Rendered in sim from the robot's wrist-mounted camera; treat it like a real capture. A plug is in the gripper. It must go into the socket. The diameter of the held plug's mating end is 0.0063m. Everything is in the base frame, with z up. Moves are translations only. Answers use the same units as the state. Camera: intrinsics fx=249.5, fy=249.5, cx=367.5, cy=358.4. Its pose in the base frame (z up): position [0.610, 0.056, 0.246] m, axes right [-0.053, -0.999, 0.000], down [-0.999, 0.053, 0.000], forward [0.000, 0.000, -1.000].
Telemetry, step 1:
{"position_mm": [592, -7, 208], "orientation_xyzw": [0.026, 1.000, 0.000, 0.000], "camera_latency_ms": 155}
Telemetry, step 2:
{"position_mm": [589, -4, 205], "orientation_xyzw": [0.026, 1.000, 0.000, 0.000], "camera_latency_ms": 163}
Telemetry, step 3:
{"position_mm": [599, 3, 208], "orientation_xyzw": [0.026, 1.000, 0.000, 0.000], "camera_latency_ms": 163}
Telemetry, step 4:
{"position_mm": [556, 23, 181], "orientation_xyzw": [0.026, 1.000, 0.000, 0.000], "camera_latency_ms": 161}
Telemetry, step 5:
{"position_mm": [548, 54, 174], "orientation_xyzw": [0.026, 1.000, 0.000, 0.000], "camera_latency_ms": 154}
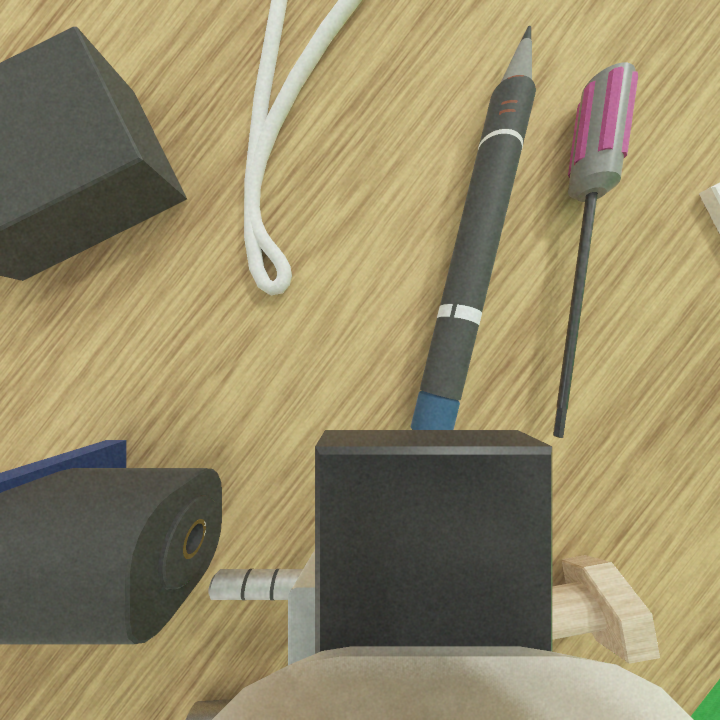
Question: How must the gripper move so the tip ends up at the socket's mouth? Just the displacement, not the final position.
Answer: [13, 4, 0]
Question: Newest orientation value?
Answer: [0.026, 1.000, 0.000, 0.000]
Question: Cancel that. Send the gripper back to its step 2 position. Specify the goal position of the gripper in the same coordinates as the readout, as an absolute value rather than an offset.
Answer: [589, -4, 205]
